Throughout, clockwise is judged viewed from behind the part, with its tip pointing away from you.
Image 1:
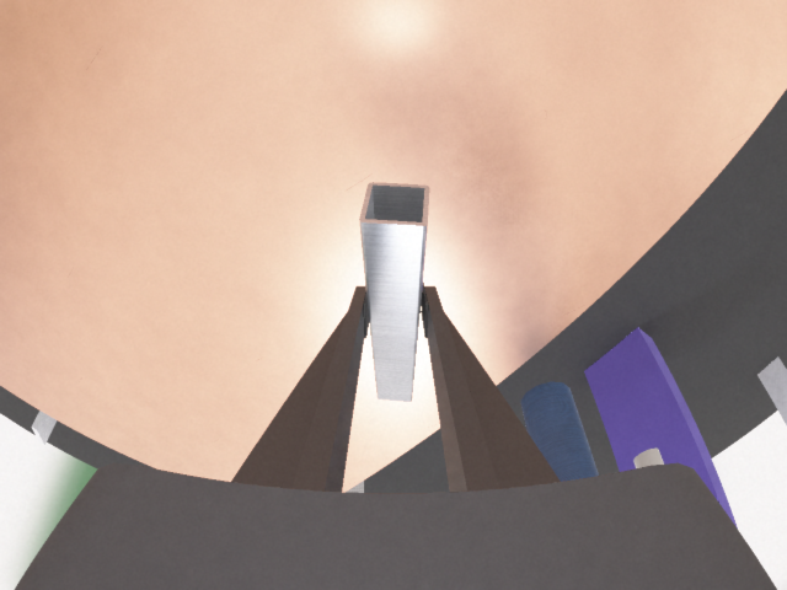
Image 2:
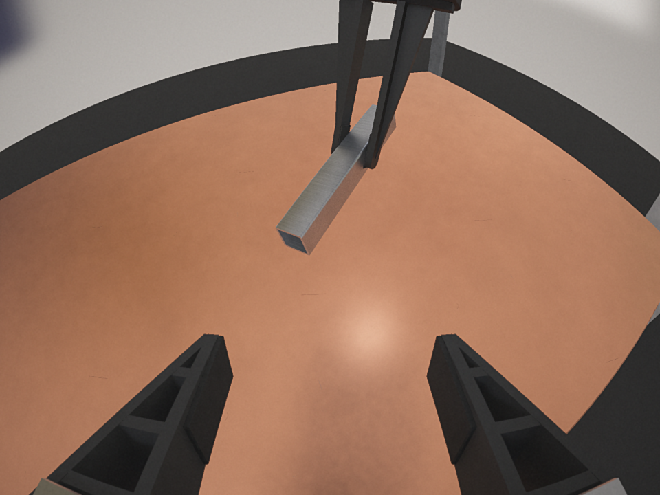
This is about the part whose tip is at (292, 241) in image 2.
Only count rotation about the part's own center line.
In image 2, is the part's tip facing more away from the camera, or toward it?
toward
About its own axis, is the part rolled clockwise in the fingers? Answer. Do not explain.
yes
